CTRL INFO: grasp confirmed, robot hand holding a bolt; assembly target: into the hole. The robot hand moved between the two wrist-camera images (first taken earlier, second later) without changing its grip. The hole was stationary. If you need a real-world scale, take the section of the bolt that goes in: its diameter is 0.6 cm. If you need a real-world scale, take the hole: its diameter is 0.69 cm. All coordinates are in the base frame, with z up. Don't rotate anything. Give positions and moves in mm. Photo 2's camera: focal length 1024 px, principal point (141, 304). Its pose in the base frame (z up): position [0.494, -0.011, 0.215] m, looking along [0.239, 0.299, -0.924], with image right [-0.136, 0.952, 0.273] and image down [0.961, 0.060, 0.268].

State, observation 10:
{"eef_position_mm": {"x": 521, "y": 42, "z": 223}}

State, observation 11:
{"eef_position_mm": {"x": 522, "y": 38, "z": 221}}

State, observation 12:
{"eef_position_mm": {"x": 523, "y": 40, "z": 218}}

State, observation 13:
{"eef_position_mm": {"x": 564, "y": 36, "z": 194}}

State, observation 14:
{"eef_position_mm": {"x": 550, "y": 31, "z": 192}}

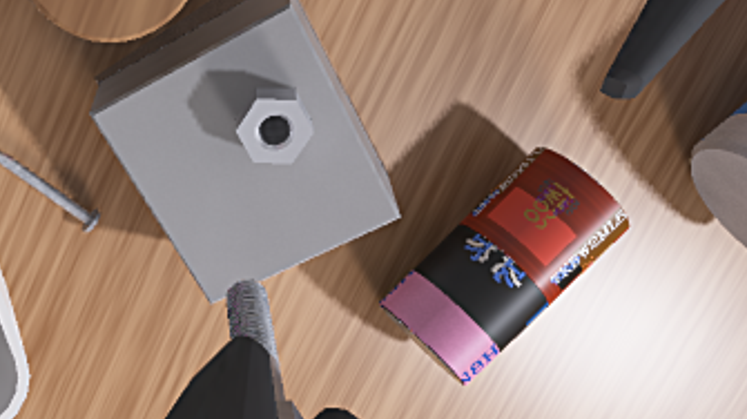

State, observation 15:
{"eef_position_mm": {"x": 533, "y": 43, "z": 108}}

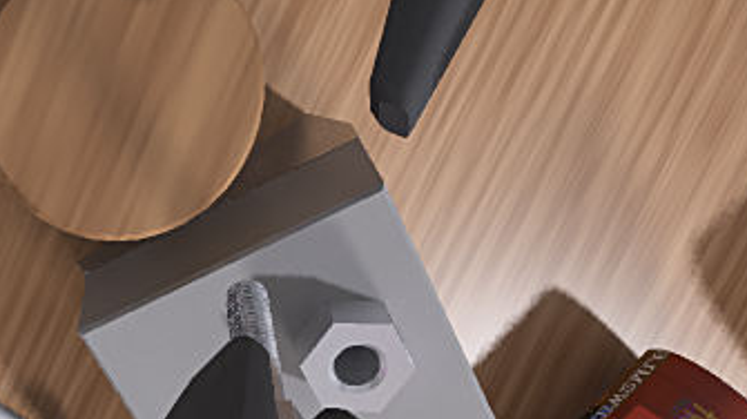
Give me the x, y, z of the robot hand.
{"x": 533, "y": 43, "z": 108}

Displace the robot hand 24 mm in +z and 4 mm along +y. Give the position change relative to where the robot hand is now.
{"x": 0, "y": 4, "z": 24}

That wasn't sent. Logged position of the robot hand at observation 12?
{"x": 523, "y": 40, "z": 218}
